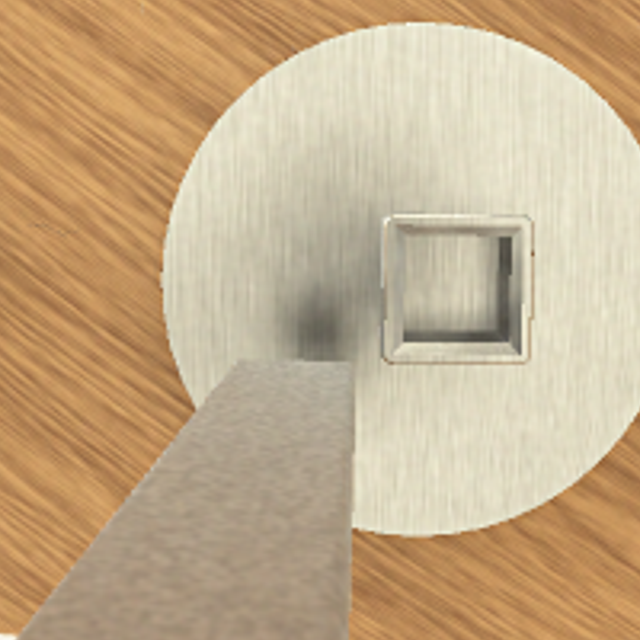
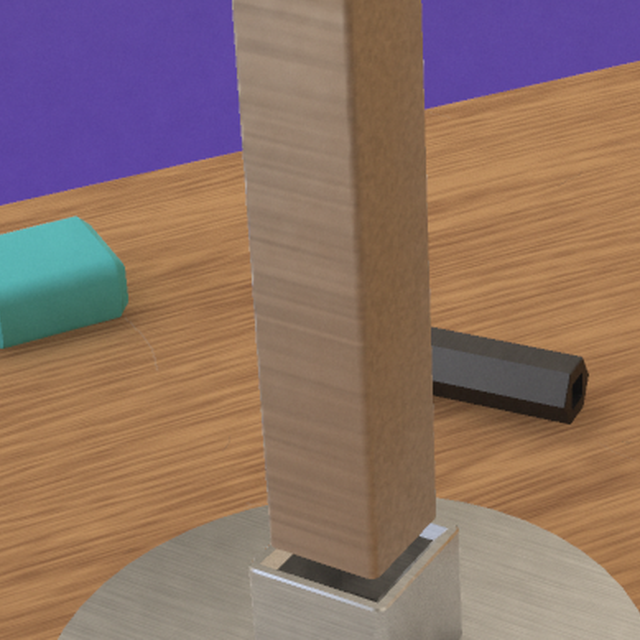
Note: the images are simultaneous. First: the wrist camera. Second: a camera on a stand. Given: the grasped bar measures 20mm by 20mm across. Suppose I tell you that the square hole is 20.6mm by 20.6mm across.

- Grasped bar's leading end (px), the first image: (293, 420)
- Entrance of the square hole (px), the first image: (458, 290)
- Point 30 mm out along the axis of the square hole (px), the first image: (477, 305)
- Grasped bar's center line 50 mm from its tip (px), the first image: (263, 516)
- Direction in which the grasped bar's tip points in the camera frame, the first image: [0.02, 0.00, 1.00]
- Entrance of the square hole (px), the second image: (354, 546)
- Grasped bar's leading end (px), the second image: (354, 529)
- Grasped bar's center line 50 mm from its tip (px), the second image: (340, 253)
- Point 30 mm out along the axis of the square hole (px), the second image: (346, 404)
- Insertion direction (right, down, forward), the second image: [0.02, 0.89, 0.45]
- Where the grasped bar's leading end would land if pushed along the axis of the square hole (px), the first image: (303, 389)
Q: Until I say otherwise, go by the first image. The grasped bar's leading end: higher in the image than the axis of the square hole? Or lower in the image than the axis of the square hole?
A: Lower
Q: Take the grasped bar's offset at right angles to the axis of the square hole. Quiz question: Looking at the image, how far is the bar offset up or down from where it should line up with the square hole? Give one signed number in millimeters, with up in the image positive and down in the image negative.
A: -19.0 mm
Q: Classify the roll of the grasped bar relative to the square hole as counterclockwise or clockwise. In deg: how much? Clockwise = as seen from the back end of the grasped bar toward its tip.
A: 0 deg
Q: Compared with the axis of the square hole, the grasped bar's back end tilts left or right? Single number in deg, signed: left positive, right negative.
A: 0
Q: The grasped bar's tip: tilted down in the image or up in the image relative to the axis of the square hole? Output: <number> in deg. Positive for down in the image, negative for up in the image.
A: 0
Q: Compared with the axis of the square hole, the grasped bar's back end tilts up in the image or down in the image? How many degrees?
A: 0 deg
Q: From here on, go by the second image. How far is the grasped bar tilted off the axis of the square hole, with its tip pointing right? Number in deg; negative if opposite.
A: 0
